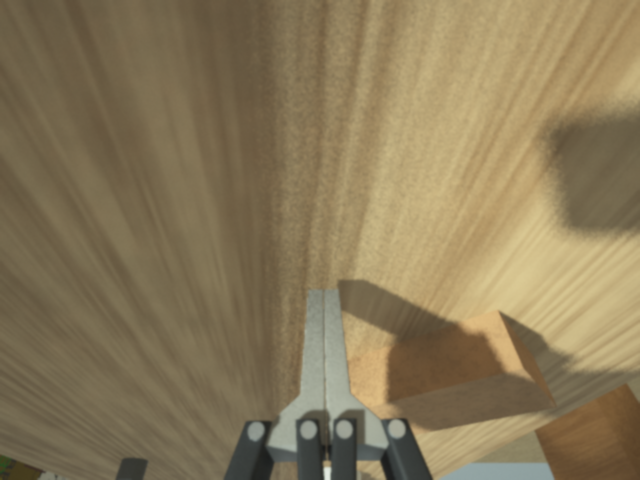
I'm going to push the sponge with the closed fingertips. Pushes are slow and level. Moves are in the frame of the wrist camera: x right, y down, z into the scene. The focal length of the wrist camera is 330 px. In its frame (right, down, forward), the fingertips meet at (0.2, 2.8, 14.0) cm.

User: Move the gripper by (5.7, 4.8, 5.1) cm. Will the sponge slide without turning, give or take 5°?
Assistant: Yes.

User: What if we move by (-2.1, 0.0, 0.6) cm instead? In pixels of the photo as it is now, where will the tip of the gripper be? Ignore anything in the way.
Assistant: (275, 302)

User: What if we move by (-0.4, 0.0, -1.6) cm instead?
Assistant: (314, 313)

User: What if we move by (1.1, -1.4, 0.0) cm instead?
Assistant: (349, 272)
